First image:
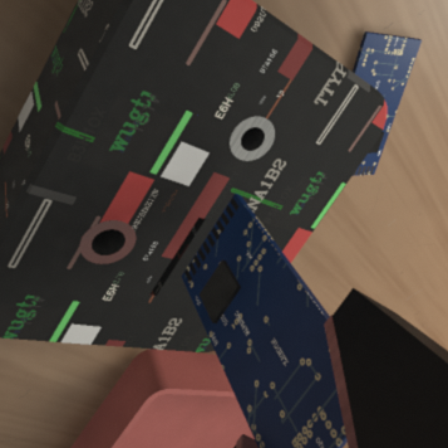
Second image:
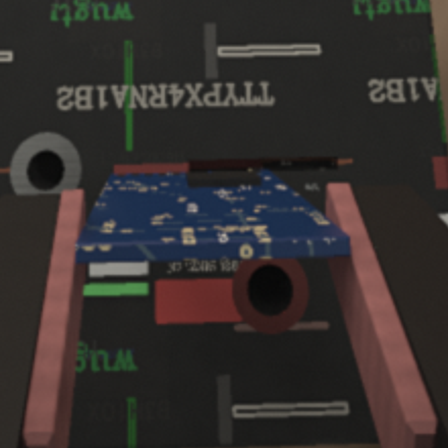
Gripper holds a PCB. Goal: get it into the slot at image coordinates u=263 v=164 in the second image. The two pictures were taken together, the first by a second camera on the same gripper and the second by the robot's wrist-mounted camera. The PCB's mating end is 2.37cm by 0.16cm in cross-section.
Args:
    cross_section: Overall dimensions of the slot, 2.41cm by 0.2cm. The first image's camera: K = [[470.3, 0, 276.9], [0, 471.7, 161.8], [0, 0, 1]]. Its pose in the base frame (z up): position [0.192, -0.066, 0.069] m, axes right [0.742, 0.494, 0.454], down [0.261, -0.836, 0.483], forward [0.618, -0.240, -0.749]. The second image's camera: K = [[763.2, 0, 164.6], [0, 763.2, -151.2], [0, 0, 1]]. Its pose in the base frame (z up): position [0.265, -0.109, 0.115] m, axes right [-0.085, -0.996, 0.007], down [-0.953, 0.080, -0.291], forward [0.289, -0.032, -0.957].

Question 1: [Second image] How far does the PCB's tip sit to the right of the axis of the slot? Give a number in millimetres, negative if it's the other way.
-12.0

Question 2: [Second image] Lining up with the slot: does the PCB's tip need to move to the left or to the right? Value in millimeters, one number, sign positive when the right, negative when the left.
12.0

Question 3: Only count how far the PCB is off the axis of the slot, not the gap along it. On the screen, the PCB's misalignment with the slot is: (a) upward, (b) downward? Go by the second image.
(b) downward

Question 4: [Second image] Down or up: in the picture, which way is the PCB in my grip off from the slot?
down

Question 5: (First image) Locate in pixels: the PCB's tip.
(210, 235)

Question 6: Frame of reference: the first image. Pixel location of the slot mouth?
(177, 257)

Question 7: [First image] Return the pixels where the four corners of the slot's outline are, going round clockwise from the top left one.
(198, 217), (205, 219), (156, 295), (149, 294)

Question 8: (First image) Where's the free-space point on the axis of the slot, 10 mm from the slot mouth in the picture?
(190, 285)

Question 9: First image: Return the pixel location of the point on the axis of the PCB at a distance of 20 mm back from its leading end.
(245, 298)

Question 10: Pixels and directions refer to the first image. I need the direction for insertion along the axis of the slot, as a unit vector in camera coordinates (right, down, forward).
[-0.45, -0.48, 0.75]

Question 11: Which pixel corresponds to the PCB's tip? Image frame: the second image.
(190, 177)

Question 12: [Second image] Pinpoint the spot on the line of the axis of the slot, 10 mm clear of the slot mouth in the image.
(271, 171)

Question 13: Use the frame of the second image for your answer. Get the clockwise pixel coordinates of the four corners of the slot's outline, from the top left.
(187, 160), (337, 156), (338, 169), (188, 173)

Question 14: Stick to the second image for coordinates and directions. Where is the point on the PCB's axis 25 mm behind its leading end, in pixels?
(198, 202)

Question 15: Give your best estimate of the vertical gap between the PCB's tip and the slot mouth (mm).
7.3 mm

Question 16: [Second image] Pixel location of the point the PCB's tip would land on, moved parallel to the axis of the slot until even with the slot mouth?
(188, 172)

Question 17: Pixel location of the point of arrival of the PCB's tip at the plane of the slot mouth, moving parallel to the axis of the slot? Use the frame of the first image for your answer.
(199, 217)
